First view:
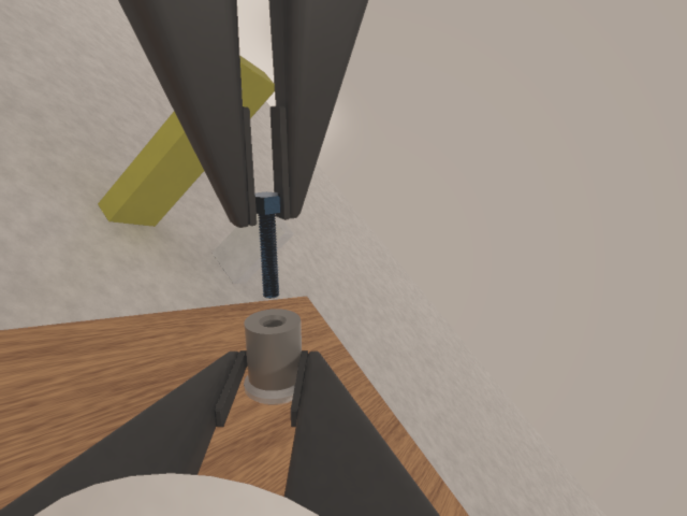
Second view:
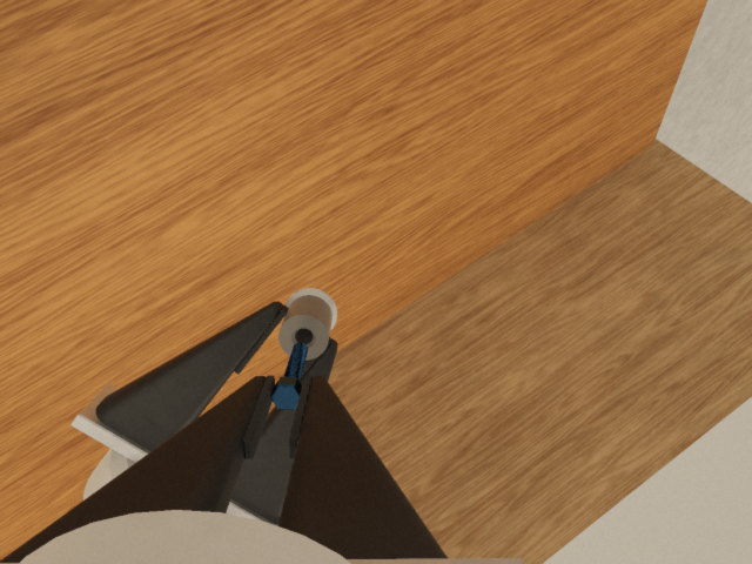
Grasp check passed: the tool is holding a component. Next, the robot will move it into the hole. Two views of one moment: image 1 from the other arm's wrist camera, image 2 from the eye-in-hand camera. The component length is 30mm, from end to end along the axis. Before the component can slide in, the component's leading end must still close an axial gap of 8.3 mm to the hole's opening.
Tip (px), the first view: [271, 295]
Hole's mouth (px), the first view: [272, 320]
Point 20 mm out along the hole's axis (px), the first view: [269, 257]
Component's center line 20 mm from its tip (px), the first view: [267, 229]
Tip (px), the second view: [300, 348]
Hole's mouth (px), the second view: [303, 337]
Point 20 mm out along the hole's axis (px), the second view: [295, 366]
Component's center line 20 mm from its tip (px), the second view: [291, 379]
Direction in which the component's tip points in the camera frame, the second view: [-0.02, -0.33, 0.94]
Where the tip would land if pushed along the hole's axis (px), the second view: [303, 337]
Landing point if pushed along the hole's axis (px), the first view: [272, 320]
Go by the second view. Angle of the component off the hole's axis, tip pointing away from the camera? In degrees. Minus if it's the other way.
0.0
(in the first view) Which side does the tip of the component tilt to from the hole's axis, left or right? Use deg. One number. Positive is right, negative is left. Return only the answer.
0.0
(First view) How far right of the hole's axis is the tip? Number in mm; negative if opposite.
0.0
